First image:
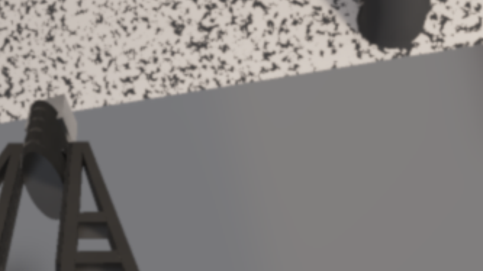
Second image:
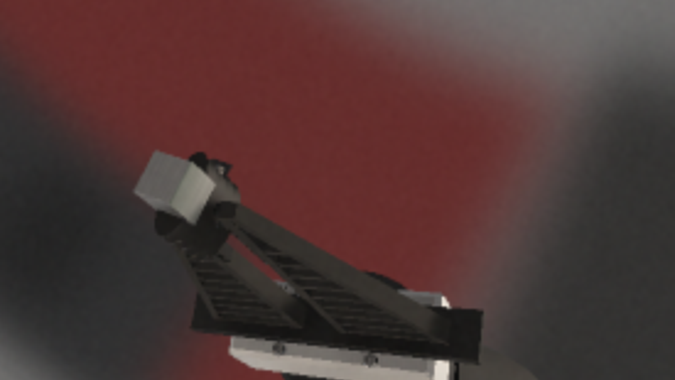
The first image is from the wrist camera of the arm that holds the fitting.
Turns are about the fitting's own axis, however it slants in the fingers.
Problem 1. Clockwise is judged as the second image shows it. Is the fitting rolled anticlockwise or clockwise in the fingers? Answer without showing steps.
clockwise
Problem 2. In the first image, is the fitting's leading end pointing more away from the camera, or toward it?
away
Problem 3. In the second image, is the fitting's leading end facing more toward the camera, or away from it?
toward
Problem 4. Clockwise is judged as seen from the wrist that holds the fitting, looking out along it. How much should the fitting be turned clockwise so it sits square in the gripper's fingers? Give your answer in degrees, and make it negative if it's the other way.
17
